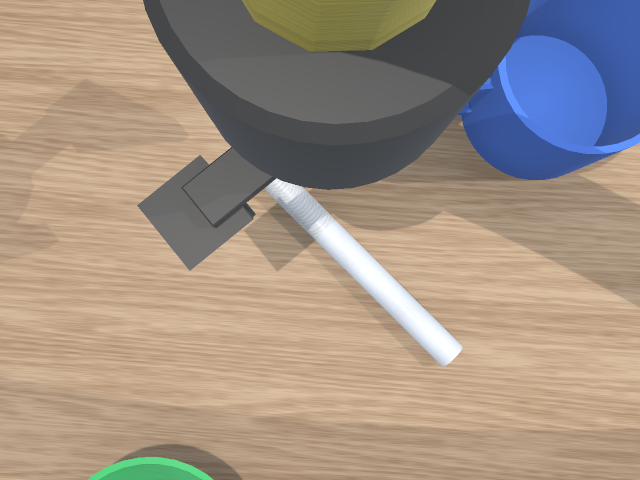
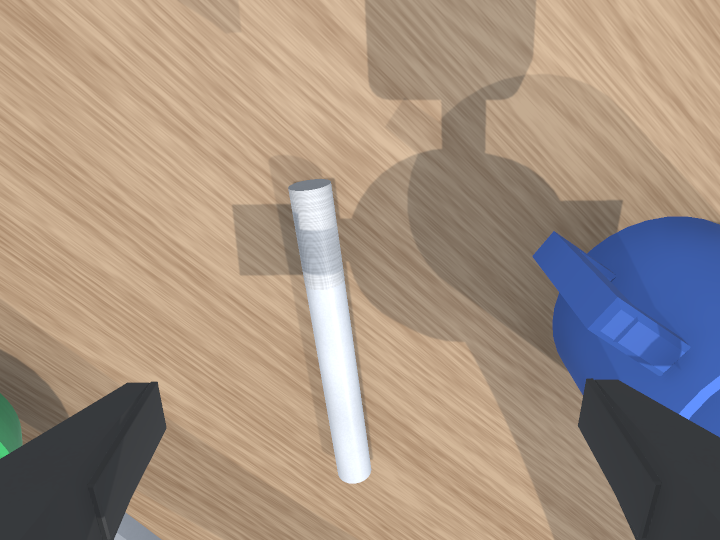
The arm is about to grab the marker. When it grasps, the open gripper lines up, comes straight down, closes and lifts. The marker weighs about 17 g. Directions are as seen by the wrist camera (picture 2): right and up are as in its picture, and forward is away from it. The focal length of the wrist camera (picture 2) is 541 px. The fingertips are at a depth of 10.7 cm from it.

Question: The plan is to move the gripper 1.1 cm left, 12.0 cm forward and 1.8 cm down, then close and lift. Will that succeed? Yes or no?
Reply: No

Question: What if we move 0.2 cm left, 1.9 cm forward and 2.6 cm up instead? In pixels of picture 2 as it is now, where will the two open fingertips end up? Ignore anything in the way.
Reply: [186, 271] and [540, 268]

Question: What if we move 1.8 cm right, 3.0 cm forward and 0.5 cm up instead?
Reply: [276, 353] and [602, 351]

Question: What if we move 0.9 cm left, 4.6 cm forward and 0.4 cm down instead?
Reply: [190, 377] and [484, 375]
